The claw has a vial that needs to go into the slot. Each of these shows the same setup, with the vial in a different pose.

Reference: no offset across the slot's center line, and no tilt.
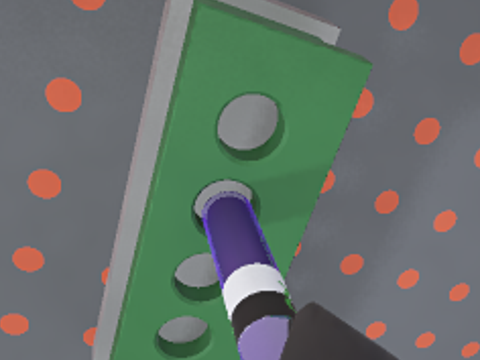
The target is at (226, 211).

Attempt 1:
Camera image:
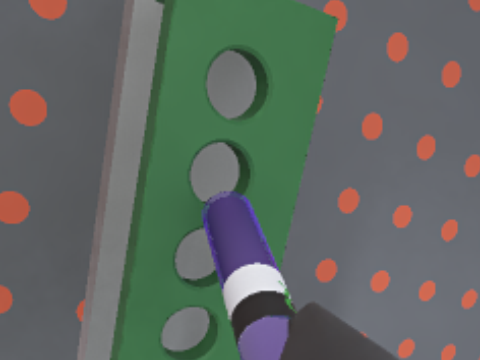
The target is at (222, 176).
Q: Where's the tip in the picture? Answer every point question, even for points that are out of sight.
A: (226, 212)
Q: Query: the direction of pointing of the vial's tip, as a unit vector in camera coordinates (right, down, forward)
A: [-0.25, -0.61, 0.75]

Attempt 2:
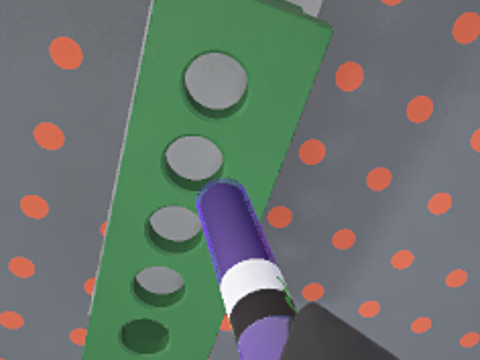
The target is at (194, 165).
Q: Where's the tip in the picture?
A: (221, 199)
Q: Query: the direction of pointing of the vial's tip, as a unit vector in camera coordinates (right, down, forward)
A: [-0.27, -0.66, 0.70]
